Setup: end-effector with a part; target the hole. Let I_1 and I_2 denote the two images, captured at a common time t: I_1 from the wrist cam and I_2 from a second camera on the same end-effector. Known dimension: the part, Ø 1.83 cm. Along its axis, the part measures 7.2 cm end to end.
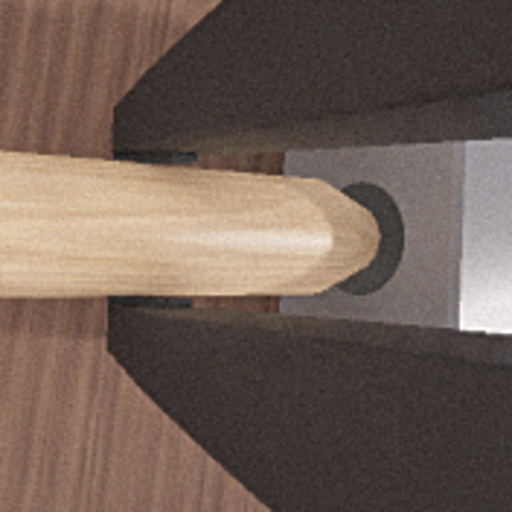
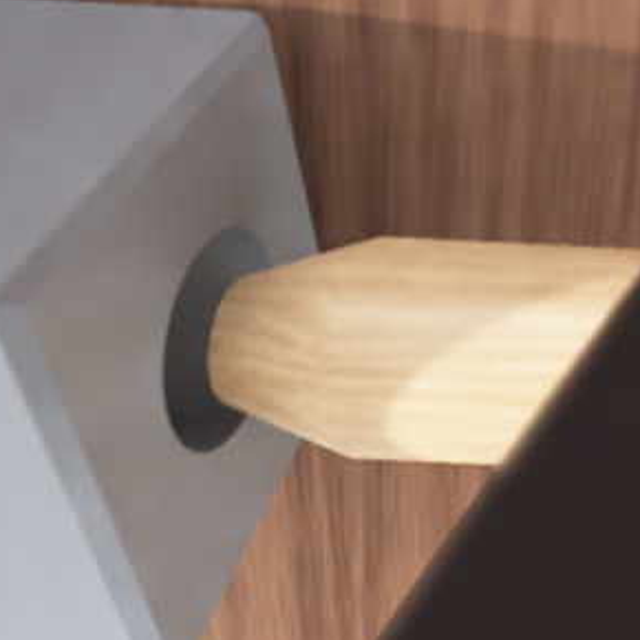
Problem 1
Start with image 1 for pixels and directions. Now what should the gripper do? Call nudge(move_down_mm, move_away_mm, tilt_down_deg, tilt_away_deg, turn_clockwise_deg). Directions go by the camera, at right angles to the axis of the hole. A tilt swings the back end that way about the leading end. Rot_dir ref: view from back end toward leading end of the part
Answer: nudge(0.0, 0.1, 0, 0, 0)
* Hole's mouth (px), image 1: (359, 238)
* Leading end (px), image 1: (353, 238)
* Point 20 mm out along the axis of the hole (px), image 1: (272, 235)
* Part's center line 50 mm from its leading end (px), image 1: (104, 228)
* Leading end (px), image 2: (241, 339)
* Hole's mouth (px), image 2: (224, 337)
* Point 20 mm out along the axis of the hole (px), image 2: (462, 348)
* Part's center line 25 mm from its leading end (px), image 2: (537, 352)
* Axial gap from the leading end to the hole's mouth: 1.4 mm
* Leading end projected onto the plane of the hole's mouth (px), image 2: (223, 338)
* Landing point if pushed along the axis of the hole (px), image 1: (359, 238)
